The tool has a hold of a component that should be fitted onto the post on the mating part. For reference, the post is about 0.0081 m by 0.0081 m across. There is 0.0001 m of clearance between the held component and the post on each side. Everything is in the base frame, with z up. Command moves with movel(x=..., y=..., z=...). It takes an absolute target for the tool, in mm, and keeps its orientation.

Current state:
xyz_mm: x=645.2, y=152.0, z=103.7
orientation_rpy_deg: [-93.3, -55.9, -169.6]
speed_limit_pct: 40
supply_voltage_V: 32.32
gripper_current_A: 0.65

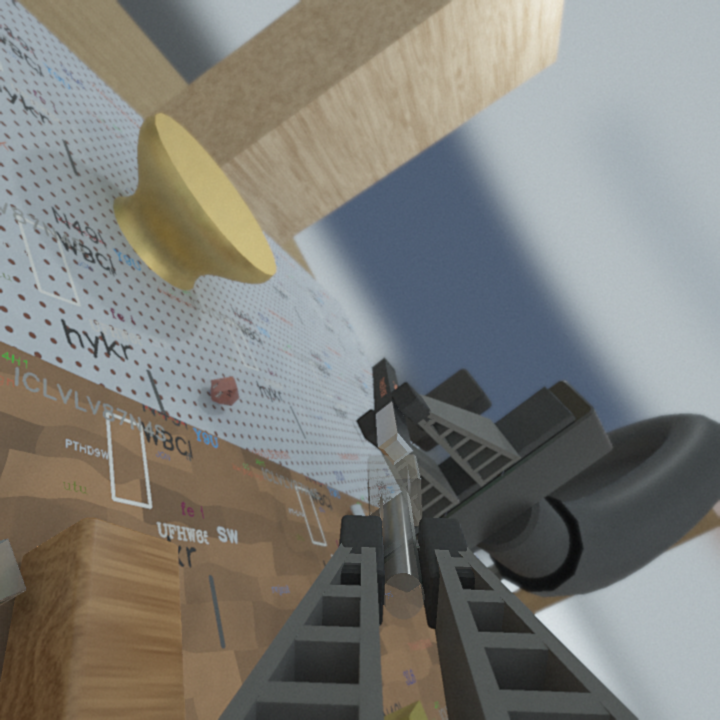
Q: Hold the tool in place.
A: movel(x=645.2, y=152.0, z=103.7)

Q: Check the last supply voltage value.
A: 32.32 V
